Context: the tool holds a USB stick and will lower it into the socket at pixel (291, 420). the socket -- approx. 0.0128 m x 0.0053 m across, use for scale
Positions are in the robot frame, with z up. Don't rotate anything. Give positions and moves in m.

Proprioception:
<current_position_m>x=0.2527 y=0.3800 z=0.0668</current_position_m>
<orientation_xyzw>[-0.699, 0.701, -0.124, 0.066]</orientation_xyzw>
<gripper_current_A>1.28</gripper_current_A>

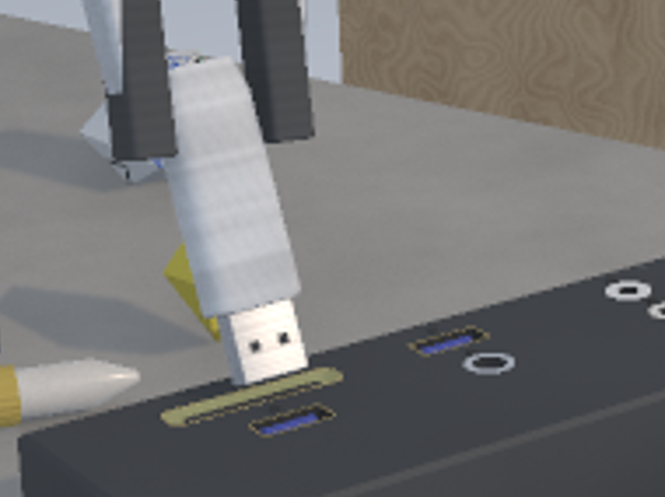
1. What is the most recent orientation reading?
[-0.699, 0.701, -0.124, 0.066]
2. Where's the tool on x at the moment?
0.2527
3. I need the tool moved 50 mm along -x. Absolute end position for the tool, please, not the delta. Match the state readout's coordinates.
x=0.2027 y=0.3800 z=0.0668
